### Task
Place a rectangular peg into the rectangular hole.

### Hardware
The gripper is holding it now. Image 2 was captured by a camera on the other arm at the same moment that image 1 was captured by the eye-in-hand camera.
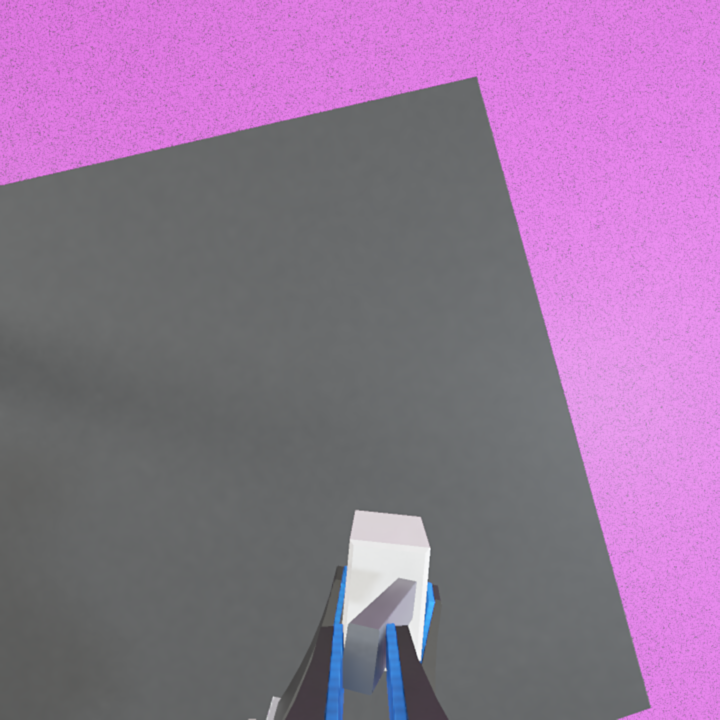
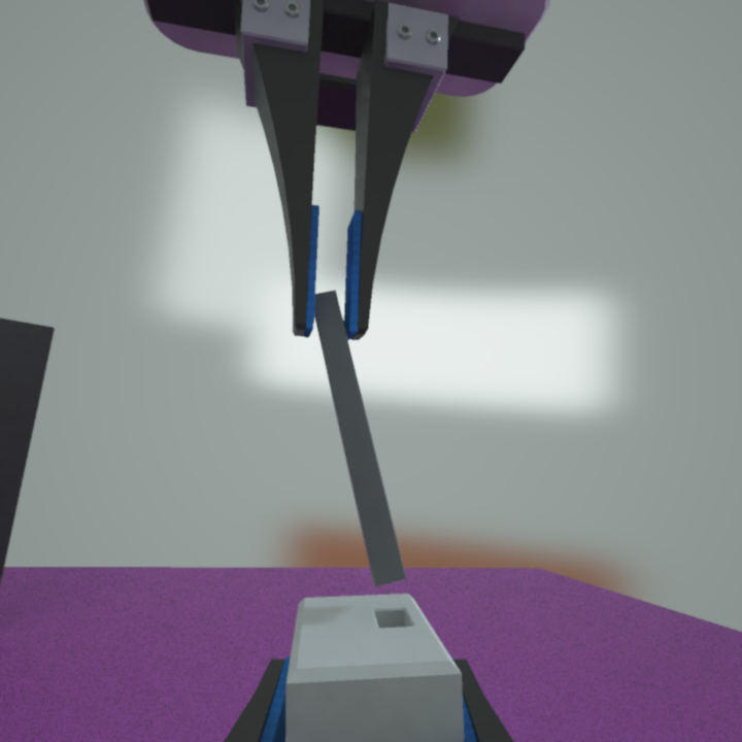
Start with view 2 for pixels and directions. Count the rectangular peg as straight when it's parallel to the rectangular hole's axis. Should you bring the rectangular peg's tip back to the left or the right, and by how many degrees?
The left, 12.9°

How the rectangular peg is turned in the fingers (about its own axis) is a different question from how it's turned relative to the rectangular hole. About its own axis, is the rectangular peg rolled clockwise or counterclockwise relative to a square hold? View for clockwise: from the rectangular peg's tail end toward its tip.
Clockwise

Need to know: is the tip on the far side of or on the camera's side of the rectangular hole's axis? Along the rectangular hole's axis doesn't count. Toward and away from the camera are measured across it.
Far side

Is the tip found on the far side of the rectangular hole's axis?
Yes

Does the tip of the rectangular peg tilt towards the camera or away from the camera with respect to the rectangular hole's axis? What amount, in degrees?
Towards, 12.0 degrees

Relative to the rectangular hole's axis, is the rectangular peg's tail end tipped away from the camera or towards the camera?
Away
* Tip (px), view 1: (405, 597)
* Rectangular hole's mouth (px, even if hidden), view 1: (403, 601)
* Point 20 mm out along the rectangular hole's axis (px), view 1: (406, 629)
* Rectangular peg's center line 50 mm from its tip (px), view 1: (381, 629)
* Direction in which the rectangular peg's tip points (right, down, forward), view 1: [0.22, 0.28, 0.94]
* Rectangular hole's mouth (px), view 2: (392, 617)
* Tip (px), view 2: (389, 582)
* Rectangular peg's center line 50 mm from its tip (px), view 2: (344, 387)
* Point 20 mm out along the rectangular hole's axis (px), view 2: (390, 524)
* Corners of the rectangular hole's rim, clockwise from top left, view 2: (373, 609), (404, 608), (413, 625), (379, 627)
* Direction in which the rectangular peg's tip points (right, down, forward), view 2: [0.23, 0.91, -0.35]
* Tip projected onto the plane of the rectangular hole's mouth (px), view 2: (390, 611)
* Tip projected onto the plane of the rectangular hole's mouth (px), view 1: (404, 590)
